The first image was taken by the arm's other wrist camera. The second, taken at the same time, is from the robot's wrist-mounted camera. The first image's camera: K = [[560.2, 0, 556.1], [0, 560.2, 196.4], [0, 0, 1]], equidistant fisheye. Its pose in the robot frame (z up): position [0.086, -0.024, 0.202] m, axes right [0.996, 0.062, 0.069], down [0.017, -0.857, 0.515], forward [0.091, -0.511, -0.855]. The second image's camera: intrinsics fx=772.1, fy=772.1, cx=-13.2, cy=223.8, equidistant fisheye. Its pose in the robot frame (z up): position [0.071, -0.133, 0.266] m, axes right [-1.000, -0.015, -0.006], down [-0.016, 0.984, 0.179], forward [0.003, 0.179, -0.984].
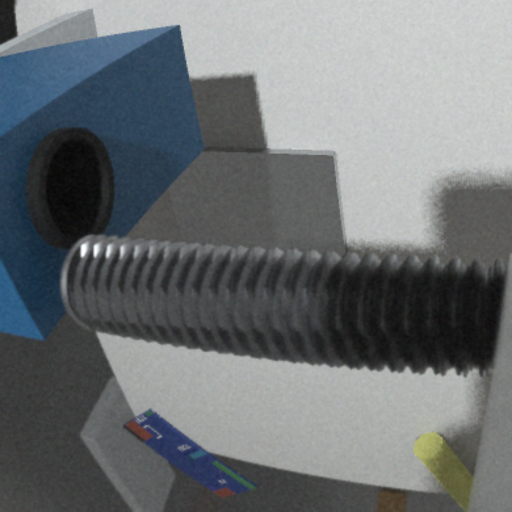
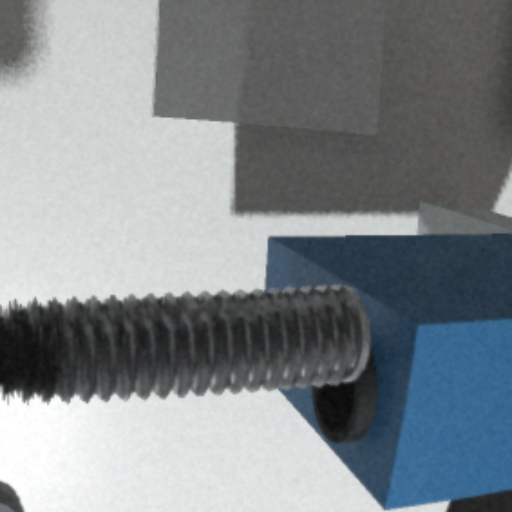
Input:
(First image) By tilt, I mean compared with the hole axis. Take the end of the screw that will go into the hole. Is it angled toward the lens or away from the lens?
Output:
Away from the lens
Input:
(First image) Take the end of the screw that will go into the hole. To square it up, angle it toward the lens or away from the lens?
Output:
Toward the lens
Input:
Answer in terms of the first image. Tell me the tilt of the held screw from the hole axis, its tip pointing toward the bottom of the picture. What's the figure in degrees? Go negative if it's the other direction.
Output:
-2
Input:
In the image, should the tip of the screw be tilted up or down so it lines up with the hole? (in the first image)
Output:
down
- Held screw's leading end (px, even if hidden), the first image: (90, 281)
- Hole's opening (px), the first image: (79, 188)
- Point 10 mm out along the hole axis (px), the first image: (111, 188)
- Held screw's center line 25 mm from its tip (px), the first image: (178, 293)
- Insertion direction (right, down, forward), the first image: [-1.00, 0.00, -0.08]
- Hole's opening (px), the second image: (333, 385)
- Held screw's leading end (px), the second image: (348, 333)
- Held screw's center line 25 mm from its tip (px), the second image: (233, 341)
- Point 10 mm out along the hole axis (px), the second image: (292, 387)
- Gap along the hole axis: 3.8 mm
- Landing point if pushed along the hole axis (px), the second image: (364, 332)
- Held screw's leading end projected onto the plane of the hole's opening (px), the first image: (78, 280)
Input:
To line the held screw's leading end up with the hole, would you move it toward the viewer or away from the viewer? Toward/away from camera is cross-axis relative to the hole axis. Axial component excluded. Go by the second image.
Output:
Away
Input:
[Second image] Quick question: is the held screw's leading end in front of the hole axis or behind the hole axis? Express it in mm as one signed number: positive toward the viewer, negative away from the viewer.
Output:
15.8
